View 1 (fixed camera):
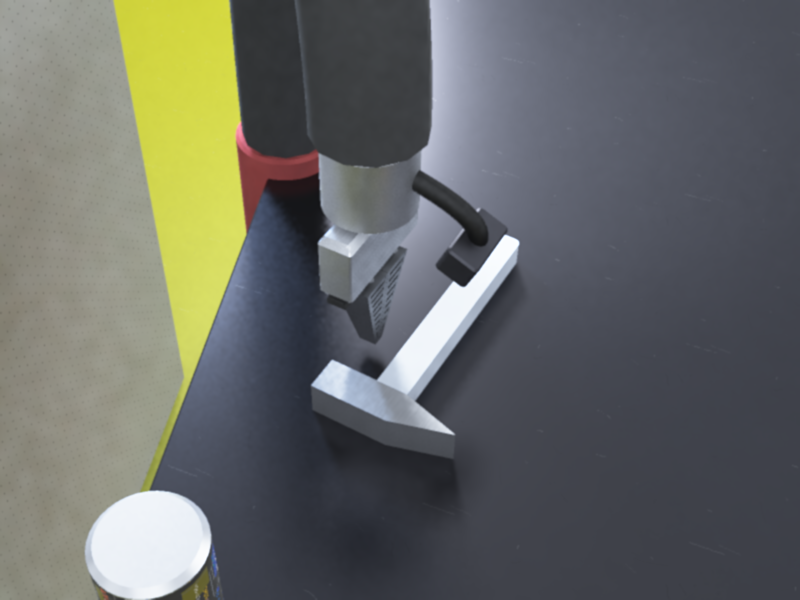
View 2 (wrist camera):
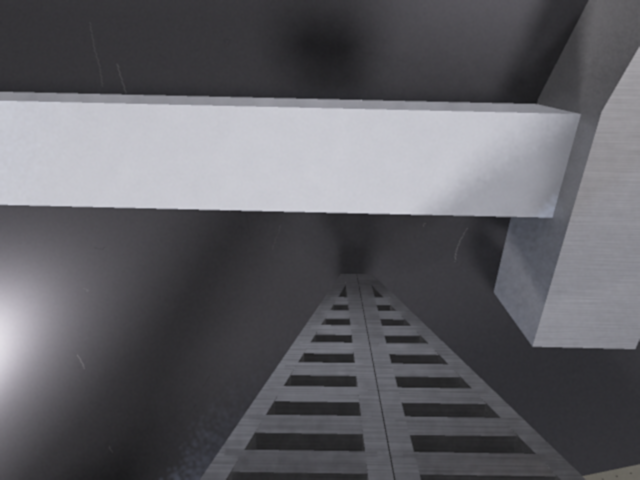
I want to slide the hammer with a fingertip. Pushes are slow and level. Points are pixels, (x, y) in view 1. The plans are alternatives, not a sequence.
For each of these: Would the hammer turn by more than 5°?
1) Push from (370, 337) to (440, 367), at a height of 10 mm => Yes
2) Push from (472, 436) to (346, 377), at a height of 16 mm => Yes
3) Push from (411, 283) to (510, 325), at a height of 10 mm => Yes
